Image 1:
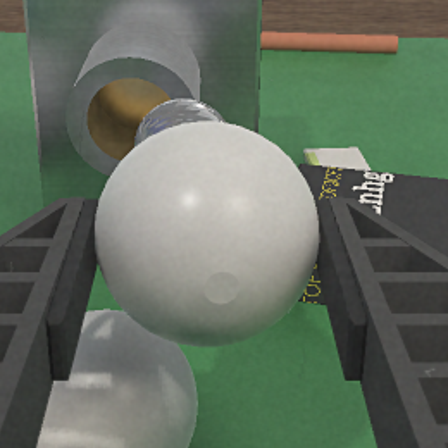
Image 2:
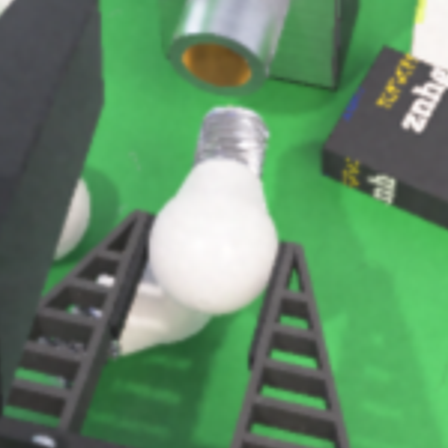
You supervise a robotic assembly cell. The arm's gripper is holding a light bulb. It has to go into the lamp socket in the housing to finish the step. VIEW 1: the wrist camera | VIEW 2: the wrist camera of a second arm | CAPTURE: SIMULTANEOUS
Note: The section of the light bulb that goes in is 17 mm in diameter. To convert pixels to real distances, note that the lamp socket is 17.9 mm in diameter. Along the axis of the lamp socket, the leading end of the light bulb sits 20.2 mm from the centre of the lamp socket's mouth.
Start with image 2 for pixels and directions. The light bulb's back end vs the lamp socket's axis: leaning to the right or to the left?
right

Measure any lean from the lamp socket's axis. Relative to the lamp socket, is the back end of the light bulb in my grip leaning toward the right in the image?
Yes

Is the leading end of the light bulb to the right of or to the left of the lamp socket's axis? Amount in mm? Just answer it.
9 mm right

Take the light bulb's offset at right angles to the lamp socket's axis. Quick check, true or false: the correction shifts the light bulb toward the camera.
False

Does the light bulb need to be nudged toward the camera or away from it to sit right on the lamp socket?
Away from it

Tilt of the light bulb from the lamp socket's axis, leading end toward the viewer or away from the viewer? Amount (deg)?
5.8 deg away
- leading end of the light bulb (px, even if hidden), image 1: (182, 143)
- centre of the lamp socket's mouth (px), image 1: (132, 121)
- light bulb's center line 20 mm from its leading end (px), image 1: (194, 188)
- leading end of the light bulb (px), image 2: (235, 127)
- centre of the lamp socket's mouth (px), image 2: (216, 65)
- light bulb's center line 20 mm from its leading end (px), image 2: (223, 193)
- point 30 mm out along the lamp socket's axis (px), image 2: (183, 160)
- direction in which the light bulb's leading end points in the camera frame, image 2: [0.12, -0.72, 0.68]
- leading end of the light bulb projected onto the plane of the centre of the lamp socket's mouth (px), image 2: (256, 63)
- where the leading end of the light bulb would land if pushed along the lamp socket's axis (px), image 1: (185, 102)

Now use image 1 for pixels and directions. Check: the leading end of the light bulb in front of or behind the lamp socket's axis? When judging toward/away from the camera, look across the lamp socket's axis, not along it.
in front

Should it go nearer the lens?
No

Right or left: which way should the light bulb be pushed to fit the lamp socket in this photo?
It should be pushed to the left.

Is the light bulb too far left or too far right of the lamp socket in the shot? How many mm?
Right, 10 mm
